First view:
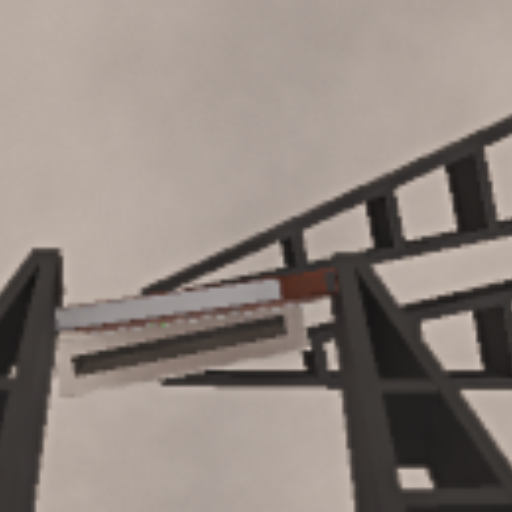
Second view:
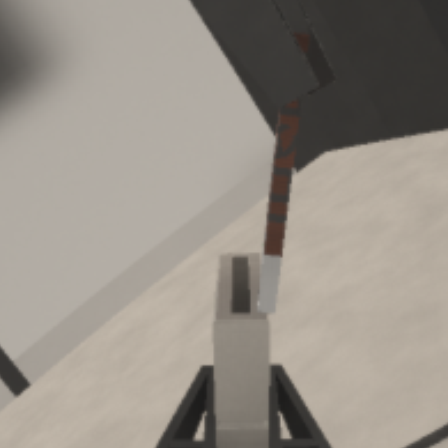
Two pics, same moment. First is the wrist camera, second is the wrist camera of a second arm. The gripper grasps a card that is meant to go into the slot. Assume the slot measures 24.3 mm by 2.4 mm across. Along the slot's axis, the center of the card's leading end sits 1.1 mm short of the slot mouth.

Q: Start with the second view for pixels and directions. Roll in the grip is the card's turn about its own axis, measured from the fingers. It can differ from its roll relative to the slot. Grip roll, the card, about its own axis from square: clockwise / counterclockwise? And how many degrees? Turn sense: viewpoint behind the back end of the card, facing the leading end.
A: 9° counterclockwise
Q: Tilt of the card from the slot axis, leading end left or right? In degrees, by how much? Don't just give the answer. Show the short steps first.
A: Leading end at (267, 281)
30 mm back along its center line: (295, 52)
If it were straight, that would be at (268, 51)
The difference has a component of 26.5 px right
At about 8.2 px/mm, that's 26.5 / 8.2 = 3.2 mm
Its back end leans asin(3.2 / 30) = 6° that way, so its leading end points left
=> 6° left
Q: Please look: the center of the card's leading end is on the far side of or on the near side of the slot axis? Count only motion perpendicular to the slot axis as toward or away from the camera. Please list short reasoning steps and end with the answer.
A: Leading end at (267, 281), slot at (240, 281)
Gap along the axis ≈ 1.1 mm
Pushed straight in, it lands at (267, 289)
Its miss has a component of 8.1 px to the near side
Scale that way ≈ 2.4 px/mm
Offset = 8.1 / 2.4 = 3.4 mm
=> Near side
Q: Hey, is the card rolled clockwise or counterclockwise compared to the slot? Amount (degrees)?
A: 3° clockwise
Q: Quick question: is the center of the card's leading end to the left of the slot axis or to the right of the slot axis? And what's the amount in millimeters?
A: 3.6 mm right
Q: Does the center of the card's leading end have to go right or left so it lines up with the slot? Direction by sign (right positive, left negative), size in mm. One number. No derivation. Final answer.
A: -3.6
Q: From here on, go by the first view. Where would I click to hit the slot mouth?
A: (178, 346)
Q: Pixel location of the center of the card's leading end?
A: (203, 309)
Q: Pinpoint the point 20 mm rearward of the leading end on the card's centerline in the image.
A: (198, 304)
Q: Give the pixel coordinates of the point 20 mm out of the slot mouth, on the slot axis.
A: (175, 369)
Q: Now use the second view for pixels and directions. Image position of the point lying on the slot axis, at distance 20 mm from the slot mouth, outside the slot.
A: (239, 136)
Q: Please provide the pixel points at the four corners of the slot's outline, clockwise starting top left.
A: (232, 256), (248, 256), (250, 313), (231, 313)
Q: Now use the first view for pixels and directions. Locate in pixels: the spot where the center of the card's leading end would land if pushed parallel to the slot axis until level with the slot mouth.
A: (203, 308)
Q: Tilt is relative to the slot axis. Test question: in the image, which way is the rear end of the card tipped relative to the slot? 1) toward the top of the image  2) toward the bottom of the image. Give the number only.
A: 1
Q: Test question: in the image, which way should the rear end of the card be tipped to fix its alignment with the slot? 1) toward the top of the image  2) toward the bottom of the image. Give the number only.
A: 2
